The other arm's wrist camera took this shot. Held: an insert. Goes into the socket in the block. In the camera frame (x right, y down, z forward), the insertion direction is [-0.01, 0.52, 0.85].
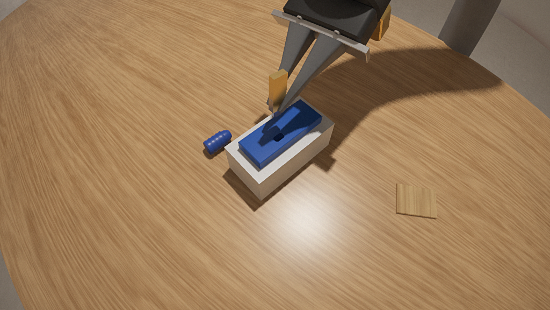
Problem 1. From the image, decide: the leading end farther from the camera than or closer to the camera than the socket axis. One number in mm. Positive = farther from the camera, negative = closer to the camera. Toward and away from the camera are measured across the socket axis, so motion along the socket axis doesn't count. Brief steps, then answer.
Leading end at (276, 114), socket at (278, 137)
Gap along the axis ≈ 15.2 mm
Pushed straight in, it lands at (276, 125)
Its miss has a component of 11.8 px farther from the camera
Scale that way ≈ 0.94 px/mm
Offset = 11.8 / 0.94 = 12.6 mm
=> 12.6

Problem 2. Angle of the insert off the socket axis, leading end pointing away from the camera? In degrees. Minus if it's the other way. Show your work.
If it were straight, the insert would be seen about 40° from end-on
It's seen about 41° from end-on
Its upper end leans 41 - 40 = 1° farther from the camera, so its leading end points closer to the camera
=> -1
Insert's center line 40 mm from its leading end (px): (278, 77)
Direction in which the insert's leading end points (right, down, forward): [-0.02, 0.53, 0.85]
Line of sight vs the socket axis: 35°
